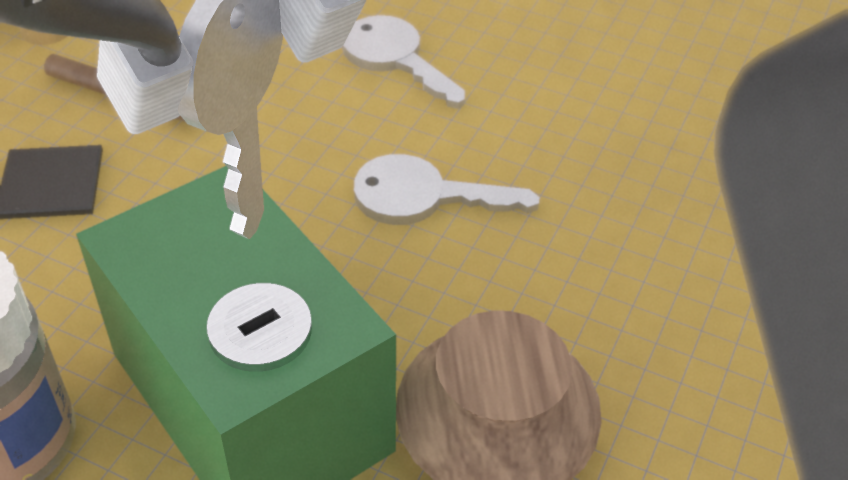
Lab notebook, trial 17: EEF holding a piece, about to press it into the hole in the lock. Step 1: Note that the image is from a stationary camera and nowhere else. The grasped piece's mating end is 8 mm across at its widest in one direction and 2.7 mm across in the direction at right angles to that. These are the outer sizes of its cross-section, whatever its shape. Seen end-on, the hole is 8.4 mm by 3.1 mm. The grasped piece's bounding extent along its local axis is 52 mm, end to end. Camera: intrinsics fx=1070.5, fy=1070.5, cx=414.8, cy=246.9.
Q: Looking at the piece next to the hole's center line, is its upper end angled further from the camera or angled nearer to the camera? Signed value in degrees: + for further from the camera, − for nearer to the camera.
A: 0

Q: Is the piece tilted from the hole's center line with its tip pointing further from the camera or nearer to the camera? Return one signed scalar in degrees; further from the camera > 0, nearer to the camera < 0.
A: 0

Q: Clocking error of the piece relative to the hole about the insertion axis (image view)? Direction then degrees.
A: CCW 27 deg

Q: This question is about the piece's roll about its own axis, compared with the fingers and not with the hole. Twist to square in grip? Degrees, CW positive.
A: +27°

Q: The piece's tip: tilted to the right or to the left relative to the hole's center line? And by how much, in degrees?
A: left, 2 deg

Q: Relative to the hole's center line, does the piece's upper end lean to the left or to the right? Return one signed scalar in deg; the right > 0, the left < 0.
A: 2
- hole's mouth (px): [259, 322]
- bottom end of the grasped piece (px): [246, 232]
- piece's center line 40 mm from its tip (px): [230, 52]
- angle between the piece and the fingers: 29 deg
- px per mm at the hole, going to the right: 5.1
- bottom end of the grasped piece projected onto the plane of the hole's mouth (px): [259, 321]
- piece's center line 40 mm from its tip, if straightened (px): [220, 54]
